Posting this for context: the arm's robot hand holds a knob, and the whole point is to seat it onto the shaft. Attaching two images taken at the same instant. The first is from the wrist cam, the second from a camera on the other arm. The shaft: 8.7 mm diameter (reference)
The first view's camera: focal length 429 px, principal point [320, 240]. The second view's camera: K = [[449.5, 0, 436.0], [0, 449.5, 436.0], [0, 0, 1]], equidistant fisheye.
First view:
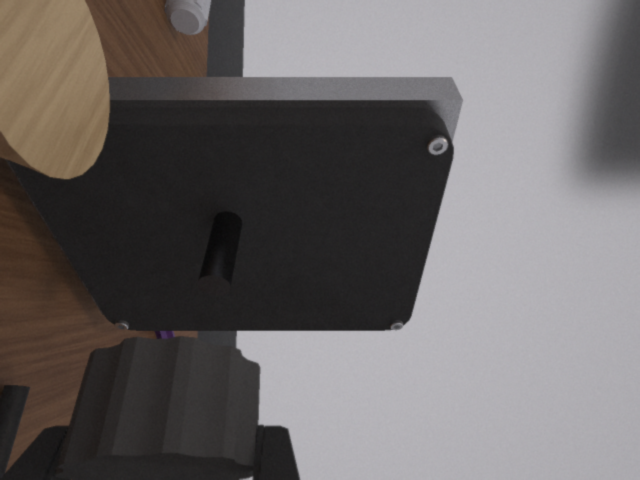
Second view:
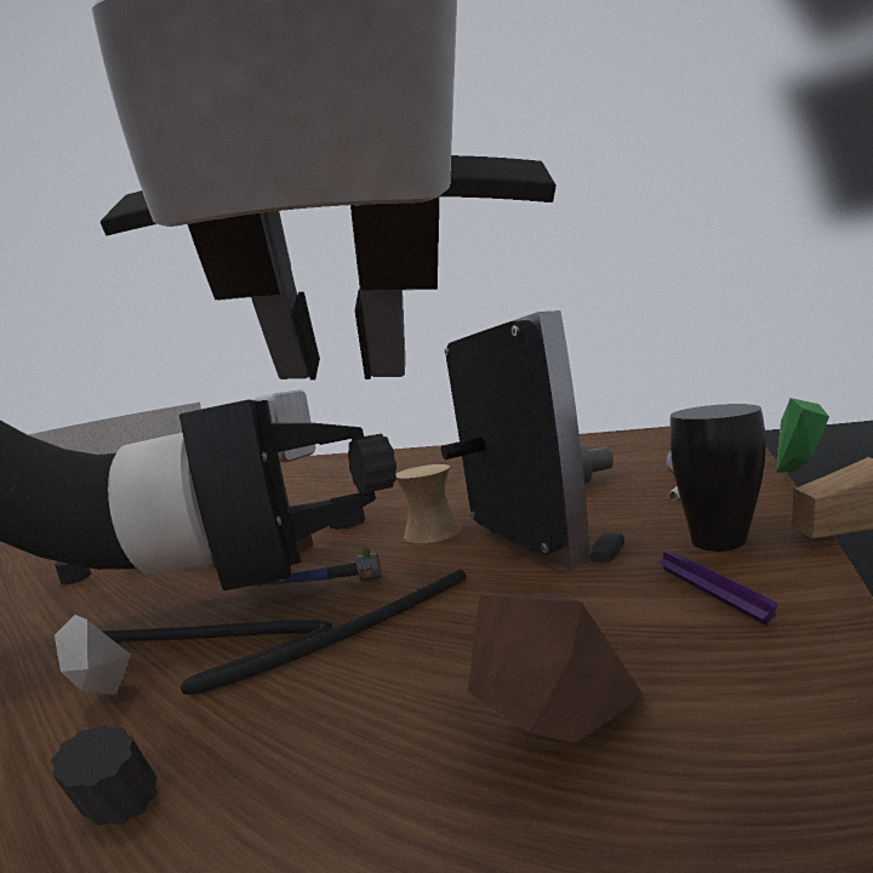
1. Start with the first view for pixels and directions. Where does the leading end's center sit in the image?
[177, 371]
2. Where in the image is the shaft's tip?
[214, 285]
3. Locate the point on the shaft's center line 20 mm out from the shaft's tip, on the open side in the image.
[199, 353]
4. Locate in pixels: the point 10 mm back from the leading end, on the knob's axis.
[168, 426]
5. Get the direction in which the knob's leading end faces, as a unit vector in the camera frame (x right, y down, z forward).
[-0.05, -0.79, 0.61]
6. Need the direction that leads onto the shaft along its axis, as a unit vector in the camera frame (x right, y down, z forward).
[0.00, -0.71, 0.70]
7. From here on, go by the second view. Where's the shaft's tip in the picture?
[444, 452]
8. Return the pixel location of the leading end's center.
[385, 460]
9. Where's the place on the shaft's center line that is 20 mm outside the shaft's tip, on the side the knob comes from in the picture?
[411, 460]
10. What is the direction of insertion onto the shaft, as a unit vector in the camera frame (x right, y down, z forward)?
[0.92, -0.19, 0.35]
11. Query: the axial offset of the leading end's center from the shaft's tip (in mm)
31.5
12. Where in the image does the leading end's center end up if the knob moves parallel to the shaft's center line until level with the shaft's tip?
[435, 449]
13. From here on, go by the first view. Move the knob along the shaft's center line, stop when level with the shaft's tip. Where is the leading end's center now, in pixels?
[207, 251]
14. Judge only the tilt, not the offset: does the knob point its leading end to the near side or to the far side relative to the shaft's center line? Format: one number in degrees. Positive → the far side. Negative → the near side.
-6
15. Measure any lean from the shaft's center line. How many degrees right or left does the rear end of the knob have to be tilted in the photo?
5° left.
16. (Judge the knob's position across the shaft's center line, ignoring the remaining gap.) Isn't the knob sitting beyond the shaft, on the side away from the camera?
No
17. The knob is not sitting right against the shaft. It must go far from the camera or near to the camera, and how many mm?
Far from the camera, by 12.8 mm.
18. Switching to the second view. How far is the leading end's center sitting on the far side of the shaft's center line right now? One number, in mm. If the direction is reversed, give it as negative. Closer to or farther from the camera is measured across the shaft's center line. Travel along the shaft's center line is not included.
13.0
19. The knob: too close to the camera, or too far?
Too far
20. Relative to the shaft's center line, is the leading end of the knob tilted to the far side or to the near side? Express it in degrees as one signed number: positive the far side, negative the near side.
7
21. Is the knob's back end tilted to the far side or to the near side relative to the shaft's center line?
near side
